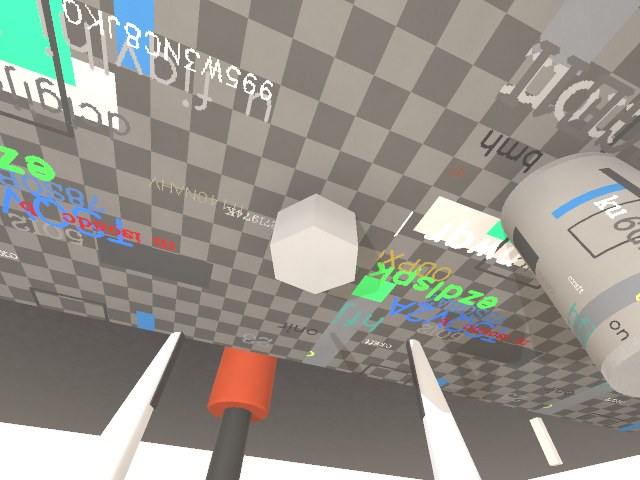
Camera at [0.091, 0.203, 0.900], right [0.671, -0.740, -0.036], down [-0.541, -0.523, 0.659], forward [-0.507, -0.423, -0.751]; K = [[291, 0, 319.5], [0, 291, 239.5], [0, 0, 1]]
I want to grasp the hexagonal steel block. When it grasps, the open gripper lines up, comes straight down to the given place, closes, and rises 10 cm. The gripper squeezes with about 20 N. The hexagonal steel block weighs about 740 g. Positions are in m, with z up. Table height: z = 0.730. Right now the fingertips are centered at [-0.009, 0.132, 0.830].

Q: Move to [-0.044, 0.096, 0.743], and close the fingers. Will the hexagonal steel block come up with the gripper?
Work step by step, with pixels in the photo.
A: Open fingertips: [249, 270] and [377, 273]
Their height above the table: 0.013 m
Way in: clear.
The fingers overlap it by 0.023 m from their tips.
They only catch its edge, so the first finger pushes it aside.
Answer: No
